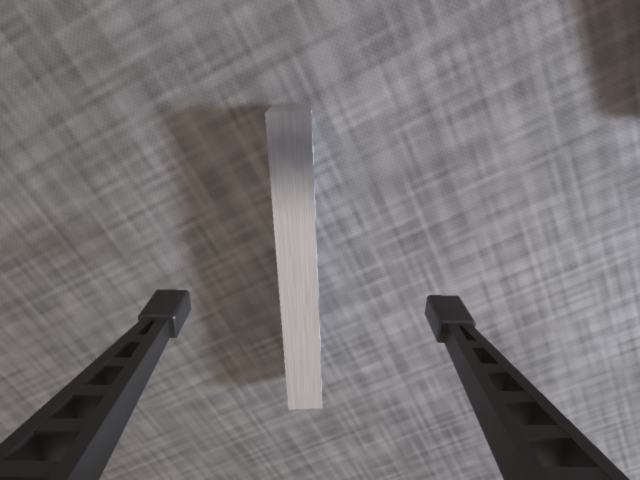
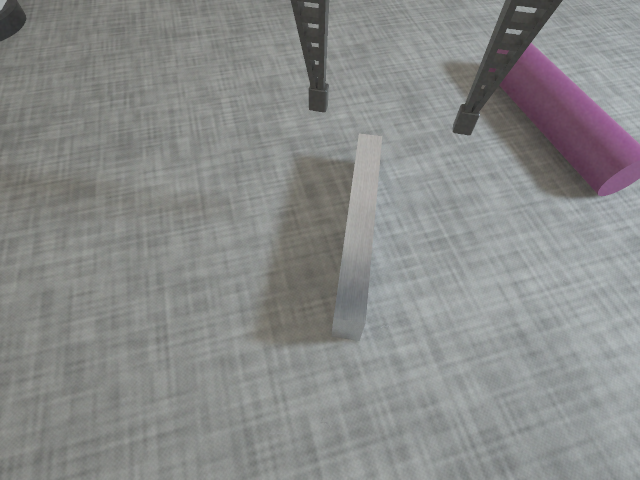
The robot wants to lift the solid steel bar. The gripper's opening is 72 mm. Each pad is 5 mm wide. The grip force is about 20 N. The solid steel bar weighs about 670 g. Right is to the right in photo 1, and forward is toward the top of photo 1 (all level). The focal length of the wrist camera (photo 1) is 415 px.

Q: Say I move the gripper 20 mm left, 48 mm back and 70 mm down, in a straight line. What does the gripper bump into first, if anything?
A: Nothing

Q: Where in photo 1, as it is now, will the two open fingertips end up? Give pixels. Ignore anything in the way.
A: (199, 310) and (342, 313)

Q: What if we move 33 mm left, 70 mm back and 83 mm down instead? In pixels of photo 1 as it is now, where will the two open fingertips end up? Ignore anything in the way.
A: (187, 332) and (317, 335)

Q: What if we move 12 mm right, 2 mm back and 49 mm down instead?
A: (253, 241) and (425, 246)
